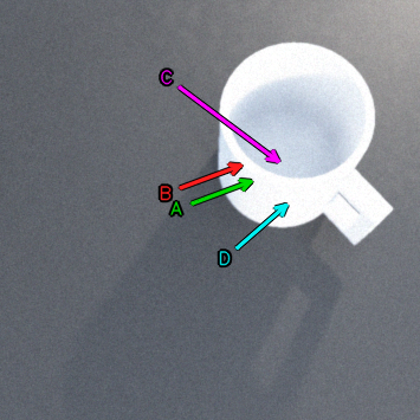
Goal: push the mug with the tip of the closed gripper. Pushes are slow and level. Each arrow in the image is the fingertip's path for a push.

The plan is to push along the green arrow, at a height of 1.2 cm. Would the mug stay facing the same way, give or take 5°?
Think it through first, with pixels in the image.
The push goes from [192, 203] to [250, 181].
In the image, it goes mostly right.
The center of mass is at [294, 154]. Projected to the push's height, it's at [289, 167].
The push's line passes through the center of mass.
Pushing right, through the center of mass, slides it with almost no turn.
Answer: Yes
